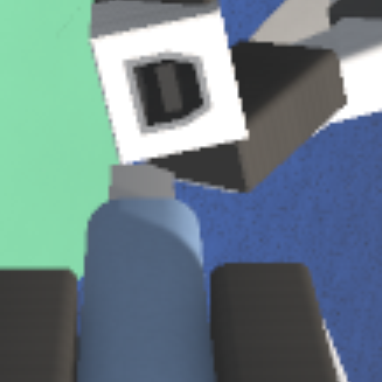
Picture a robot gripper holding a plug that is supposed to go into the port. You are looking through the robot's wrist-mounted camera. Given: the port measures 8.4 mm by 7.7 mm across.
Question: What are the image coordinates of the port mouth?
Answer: (169, 90)
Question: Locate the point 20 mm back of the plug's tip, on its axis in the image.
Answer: (144, 293)
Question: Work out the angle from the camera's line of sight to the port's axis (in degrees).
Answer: 24
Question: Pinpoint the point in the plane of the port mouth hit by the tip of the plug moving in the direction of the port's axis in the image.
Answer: (141, 147)
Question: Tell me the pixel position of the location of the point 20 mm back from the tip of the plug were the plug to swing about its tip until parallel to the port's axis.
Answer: (144, 293)
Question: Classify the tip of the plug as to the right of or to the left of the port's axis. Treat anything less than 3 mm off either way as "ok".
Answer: Left
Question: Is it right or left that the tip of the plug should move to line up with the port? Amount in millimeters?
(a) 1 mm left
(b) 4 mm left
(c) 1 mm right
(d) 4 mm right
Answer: d
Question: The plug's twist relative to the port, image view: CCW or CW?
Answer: CW
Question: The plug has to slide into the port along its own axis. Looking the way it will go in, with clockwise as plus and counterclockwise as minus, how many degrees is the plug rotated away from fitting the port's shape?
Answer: +11°
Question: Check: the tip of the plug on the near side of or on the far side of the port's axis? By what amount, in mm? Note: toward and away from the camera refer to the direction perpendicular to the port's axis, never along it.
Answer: 7 mm to the far side
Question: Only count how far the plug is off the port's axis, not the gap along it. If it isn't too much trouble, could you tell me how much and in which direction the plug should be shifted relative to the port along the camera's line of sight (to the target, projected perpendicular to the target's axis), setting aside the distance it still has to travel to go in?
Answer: 7 mm toward the camera
